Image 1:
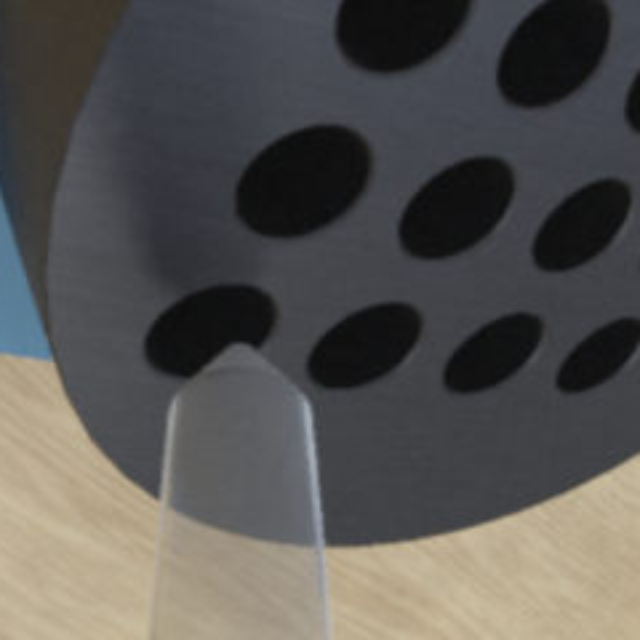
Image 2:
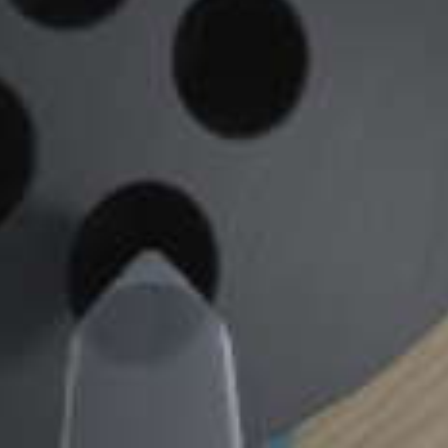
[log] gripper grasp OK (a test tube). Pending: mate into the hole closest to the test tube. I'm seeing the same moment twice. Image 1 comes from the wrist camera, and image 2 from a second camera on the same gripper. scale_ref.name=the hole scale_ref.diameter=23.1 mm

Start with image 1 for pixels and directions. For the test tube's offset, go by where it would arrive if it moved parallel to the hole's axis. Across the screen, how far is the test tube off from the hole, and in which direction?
2 mm to the right

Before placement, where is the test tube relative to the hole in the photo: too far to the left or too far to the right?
It's too far to the right.

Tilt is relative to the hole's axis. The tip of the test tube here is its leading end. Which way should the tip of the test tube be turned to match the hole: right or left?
Left

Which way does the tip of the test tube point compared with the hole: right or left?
Right

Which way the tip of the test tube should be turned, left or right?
It should be turned to the left.

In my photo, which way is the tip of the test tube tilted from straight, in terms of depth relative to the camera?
Away from the camera

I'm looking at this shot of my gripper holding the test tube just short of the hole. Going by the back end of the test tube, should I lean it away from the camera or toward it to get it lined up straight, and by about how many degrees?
Away from the camera, 22°

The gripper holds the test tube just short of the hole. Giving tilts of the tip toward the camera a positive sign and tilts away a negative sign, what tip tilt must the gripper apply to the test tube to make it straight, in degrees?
+22°
